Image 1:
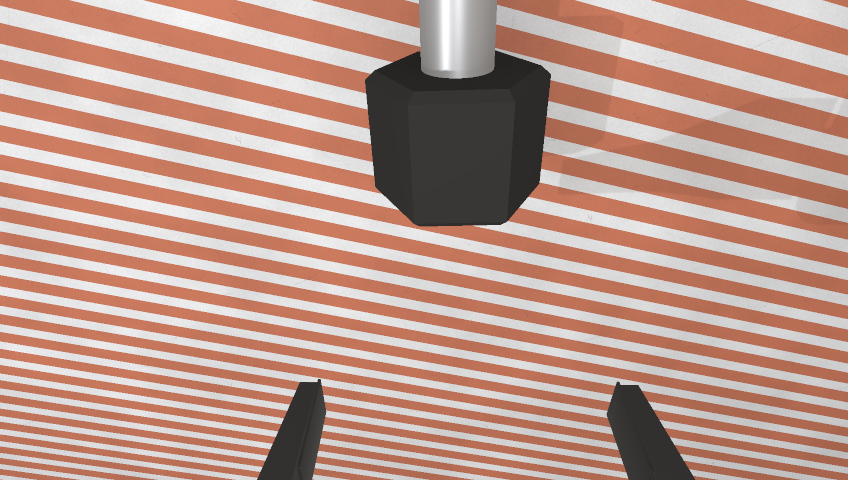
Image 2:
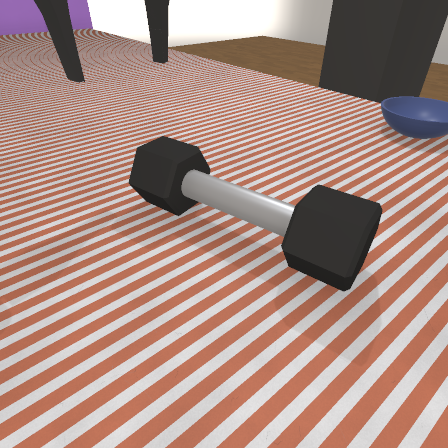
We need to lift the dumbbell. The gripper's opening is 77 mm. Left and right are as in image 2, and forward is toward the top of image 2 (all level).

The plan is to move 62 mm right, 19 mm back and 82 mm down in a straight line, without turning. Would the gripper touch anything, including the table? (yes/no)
yes
